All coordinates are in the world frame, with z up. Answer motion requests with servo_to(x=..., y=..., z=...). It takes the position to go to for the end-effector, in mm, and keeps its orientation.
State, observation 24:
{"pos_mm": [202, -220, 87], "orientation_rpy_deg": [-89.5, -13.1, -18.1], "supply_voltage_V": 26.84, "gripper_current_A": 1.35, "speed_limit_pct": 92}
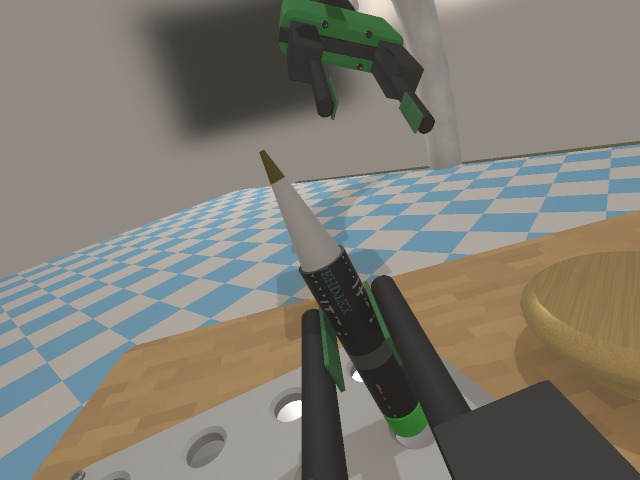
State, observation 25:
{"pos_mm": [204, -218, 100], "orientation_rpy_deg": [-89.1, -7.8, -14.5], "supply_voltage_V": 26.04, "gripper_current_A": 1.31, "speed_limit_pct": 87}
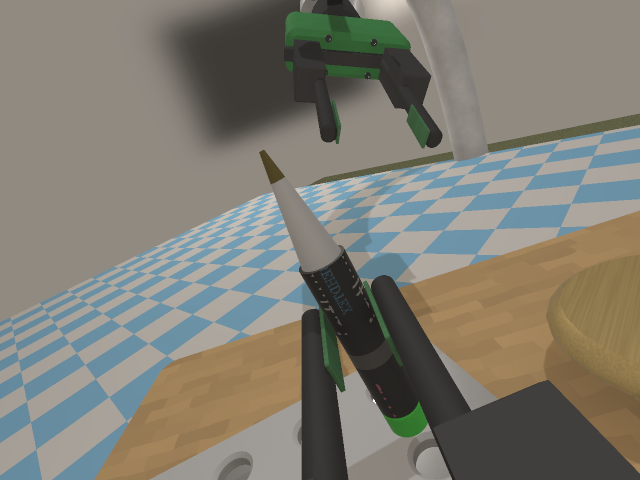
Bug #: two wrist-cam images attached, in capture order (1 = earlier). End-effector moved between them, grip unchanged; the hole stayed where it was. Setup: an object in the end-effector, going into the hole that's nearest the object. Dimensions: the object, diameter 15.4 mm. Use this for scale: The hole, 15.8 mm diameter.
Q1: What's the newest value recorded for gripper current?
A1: 1.31 A
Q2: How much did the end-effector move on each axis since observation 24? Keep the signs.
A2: [2, 2, 13]
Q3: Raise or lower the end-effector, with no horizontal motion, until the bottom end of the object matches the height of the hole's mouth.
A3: servo_to(x=204, y=-218, z=85)
